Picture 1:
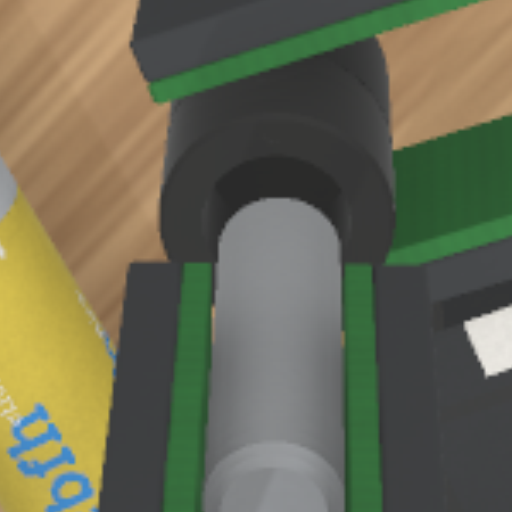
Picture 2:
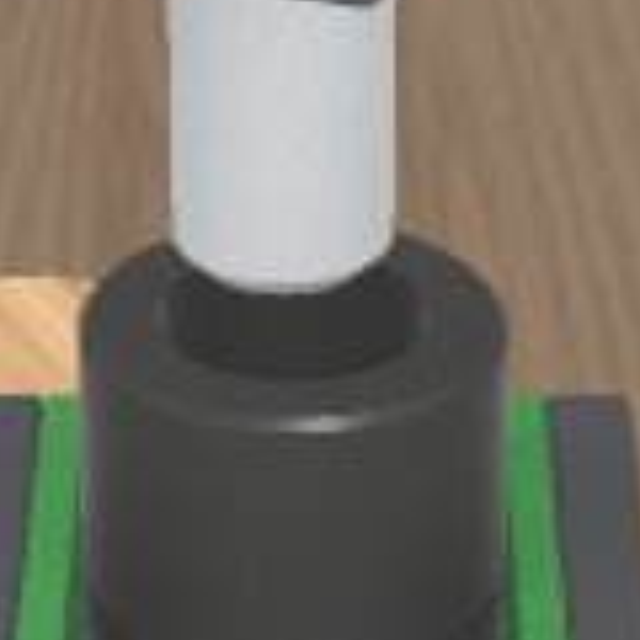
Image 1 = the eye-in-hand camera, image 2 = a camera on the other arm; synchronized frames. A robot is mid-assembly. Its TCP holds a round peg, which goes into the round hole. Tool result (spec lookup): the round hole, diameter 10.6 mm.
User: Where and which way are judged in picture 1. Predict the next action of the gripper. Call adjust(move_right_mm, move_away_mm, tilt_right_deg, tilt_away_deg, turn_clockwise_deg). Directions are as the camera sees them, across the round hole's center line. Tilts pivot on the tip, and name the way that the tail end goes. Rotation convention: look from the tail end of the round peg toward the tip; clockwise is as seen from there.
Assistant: adjust(-0.2, -0.3, 0, 0, 0)

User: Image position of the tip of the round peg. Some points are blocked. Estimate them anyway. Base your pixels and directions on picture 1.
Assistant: [279, 244]

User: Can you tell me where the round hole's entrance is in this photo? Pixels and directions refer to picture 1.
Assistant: [276, 222]

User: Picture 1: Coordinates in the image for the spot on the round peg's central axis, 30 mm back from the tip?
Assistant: [274, 479]

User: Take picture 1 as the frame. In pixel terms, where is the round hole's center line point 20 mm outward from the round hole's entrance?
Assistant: [271, 367]

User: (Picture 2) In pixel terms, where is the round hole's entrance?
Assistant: [293, 314]

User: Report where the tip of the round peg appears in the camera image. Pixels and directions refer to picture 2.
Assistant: [283, 255]

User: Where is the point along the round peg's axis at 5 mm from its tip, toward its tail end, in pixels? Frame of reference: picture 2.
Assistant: [282, 138]

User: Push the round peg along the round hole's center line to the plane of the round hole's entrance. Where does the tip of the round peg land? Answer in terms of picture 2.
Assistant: [283, 315]

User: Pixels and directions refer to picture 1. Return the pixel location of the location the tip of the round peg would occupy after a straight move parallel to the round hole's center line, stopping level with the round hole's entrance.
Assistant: [280, 227]
